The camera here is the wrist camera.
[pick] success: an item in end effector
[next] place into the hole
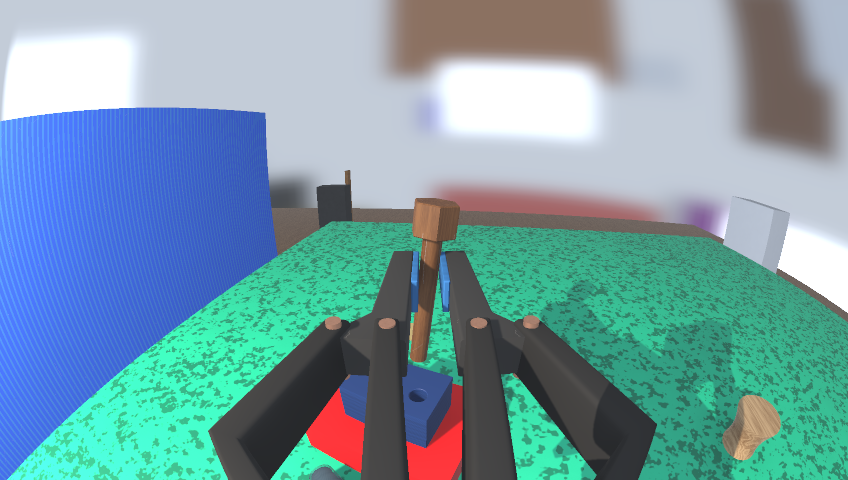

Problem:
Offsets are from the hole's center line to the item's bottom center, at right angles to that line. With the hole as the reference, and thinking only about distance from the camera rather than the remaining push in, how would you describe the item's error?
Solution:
Further from the camera than the target
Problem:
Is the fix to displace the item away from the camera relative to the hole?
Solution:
No
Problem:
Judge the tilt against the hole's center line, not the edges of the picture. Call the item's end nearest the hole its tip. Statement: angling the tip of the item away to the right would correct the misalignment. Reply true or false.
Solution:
true
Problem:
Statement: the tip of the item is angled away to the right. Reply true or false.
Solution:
false
